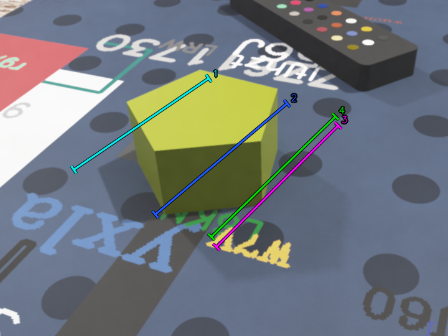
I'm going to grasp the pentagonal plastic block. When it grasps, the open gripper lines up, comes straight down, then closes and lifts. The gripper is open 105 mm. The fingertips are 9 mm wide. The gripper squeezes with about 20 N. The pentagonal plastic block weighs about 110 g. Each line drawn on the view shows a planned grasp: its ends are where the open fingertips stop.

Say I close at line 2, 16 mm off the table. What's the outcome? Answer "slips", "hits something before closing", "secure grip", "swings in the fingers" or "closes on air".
secure grip
